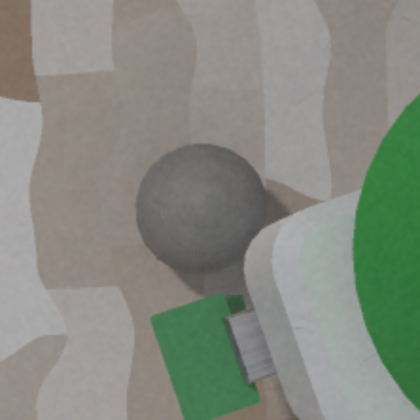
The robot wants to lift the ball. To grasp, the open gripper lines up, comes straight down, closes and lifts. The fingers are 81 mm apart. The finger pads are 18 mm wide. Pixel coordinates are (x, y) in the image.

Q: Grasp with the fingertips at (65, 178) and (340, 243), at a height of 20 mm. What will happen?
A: It's held firmly, and lifts cleanly.
